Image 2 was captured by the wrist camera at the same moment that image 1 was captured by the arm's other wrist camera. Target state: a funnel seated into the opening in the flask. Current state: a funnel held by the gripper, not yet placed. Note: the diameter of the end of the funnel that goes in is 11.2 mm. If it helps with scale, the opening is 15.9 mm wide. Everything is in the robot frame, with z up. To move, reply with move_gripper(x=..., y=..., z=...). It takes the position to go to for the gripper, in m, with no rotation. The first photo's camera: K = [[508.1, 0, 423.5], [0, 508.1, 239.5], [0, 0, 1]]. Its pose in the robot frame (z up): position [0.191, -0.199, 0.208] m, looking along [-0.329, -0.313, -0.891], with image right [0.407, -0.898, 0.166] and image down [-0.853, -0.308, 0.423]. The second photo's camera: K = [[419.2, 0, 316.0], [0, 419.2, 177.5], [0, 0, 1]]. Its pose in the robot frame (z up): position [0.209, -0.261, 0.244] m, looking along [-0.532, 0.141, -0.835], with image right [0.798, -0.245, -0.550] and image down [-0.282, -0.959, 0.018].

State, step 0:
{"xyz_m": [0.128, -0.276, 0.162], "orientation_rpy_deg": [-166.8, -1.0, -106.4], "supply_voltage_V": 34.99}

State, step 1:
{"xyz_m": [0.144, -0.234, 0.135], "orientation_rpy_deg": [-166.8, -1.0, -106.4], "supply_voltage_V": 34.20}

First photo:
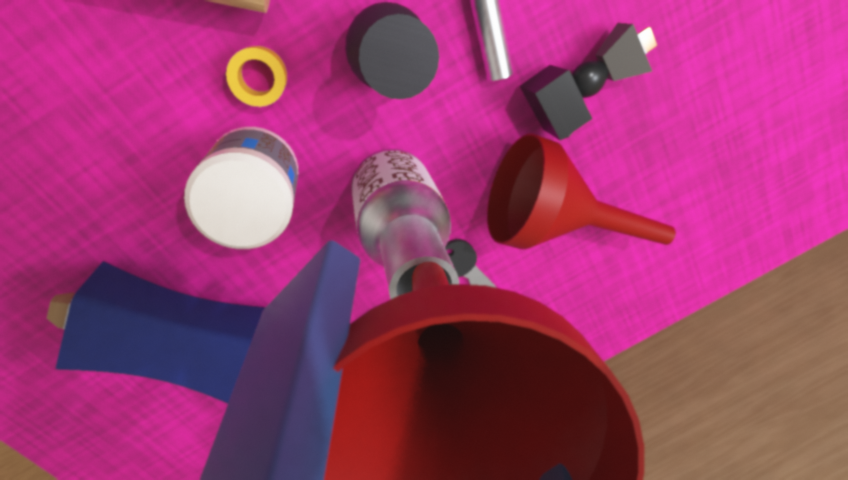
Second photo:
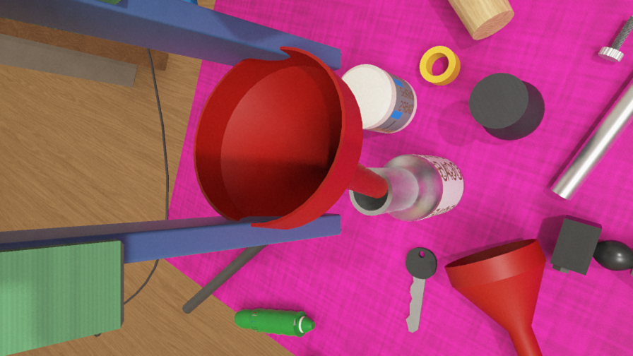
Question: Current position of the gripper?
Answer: [0.144, -0.234, 0.135]

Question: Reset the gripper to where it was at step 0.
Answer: move_gripper(x=0.128, y=-0.276, z=0.162)
